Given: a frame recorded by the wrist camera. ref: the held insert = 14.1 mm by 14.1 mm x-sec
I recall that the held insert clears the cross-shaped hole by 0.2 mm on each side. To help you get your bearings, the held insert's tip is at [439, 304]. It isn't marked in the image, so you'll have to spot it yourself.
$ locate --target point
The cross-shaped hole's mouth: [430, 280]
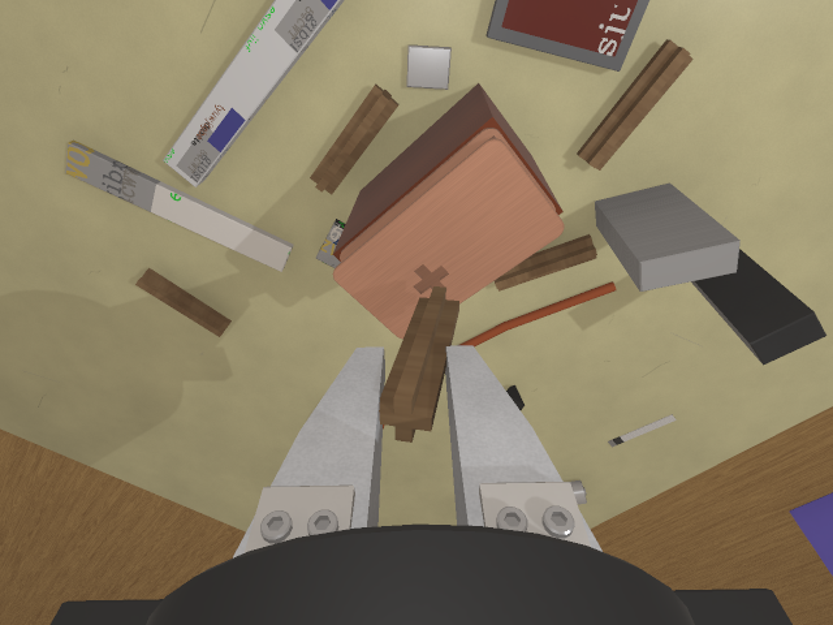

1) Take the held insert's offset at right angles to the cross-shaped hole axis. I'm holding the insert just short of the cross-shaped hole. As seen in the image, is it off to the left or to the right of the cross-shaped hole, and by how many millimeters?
To the right, 3.4 mm

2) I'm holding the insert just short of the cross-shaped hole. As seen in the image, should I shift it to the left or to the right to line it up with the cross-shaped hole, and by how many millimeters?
To the left, 3.4 mm

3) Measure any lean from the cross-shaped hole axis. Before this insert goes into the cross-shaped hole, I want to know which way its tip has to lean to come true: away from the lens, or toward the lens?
Toward the lens

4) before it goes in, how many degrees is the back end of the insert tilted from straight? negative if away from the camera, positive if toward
+3°

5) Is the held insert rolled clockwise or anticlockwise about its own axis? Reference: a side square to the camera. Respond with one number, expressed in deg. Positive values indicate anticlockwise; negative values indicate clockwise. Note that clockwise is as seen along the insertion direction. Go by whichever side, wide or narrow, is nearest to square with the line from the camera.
13

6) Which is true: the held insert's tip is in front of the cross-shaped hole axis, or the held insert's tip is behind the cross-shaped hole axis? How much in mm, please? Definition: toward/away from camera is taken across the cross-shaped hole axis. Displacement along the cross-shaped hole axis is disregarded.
0.2 mm in front

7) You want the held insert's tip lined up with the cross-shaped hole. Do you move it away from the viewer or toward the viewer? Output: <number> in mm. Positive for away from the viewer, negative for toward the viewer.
0.2
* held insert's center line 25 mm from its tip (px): [426, 345]
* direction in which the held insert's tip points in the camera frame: [0.20, -0.51, 0.84]
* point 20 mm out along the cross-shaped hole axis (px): [429, 309]
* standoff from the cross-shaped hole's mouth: 16.7 mm
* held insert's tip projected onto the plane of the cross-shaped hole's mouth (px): [439, 280]
